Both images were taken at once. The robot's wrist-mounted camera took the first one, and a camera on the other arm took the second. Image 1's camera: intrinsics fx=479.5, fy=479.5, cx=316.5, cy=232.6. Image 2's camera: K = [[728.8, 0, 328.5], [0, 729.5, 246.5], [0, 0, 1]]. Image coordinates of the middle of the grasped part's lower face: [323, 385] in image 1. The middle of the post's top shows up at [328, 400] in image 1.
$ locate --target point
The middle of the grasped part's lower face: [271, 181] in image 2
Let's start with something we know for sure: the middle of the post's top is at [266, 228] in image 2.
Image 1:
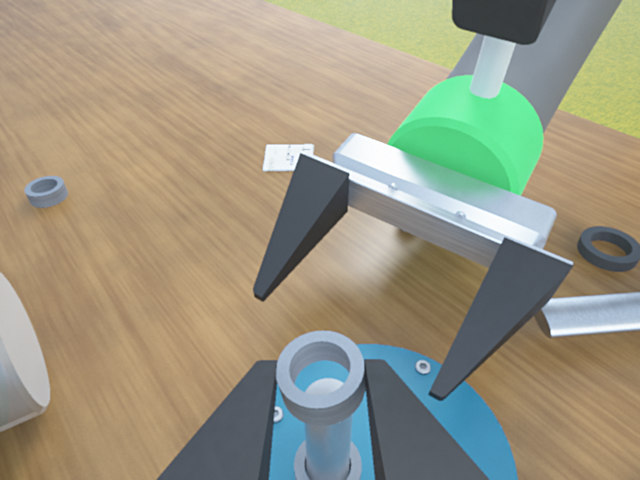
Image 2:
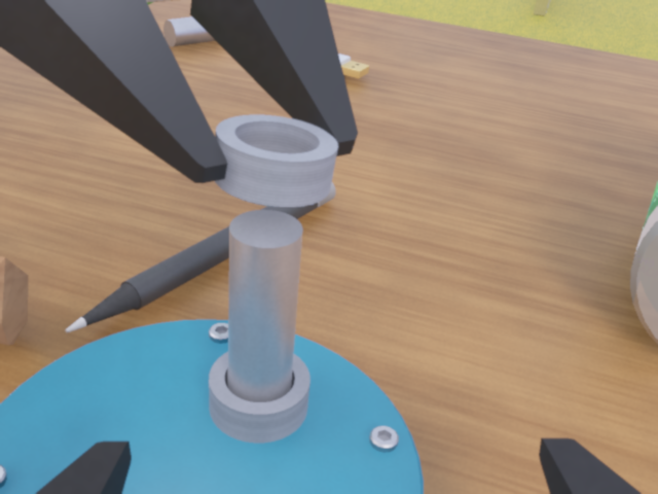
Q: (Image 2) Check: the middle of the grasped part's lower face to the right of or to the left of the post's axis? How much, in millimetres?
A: Right, 1 mm

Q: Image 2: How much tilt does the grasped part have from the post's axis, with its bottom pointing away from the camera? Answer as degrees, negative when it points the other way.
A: -3.8

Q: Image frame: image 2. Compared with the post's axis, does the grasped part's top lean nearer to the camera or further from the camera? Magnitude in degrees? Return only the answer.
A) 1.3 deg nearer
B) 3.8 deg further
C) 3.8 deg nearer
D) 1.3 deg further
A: B

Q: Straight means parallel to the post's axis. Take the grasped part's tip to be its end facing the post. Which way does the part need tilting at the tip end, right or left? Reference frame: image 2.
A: Right

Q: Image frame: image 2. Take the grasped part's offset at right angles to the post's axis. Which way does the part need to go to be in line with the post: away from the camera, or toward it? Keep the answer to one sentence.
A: It needs to go toward the camera.

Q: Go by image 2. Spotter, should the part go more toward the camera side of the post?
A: Yes

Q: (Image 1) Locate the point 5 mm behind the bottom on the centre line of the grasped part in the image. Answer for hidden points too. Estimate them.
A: [321, 376]

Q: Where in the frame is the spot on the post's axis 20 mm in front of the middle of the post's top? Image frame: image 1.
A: [328, 361]

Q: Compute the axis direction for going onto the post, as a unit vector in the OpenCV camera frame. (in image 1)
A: [0.01, 0.76, 0.65]

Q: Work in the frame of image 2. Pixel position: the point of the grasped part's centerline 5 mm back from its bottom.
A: [274, 158]

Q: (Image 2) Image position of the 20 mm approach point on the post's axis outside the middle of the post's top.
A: [270, 139]

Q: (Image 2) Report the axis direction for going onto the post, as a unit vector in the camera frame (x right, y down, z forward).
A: [-0.08, 0.84, 0.54]

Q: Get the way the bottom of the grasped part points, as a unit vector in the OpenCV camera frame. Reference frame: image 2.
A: [-0.16, 0.87, 0.48]

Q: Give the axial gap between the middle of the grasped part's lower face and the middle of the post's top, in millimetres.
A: 10 mm

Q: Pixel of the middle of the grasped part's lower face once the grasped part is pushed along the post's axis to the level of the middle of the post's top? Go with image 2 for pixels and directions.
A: [269, 223]

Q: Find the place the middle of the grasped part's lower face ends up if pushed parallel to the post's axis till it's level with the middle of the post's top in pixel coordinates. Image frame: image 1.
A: [323, 404]
